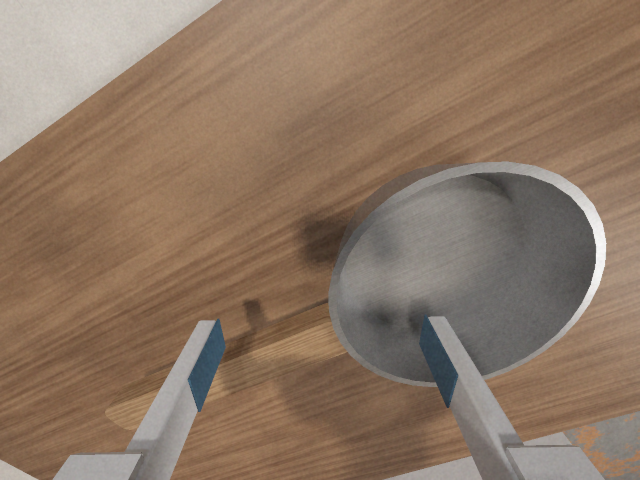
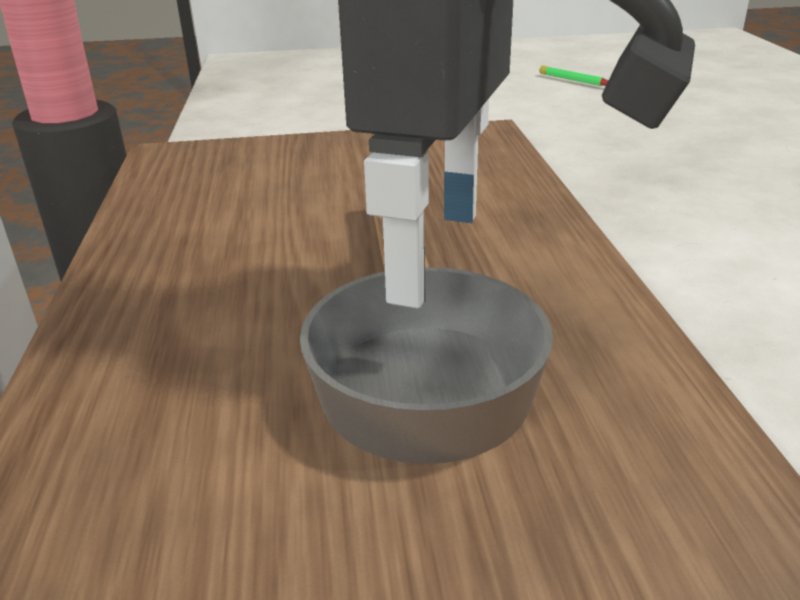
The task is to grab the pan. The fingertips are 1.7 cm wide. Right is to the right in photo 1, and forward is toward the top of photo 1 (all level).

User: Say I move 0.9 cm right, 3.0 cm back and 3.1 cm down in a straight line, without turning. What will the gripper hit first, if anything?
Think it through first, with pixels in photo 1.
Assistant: Path of the gripper's tip: [322, 331] to [336, 331]
Height above the table: 3.9 cm to 0.8 cm
After 2.2 cm, a finger hits the pan at [243, 355].
Answer: The pan
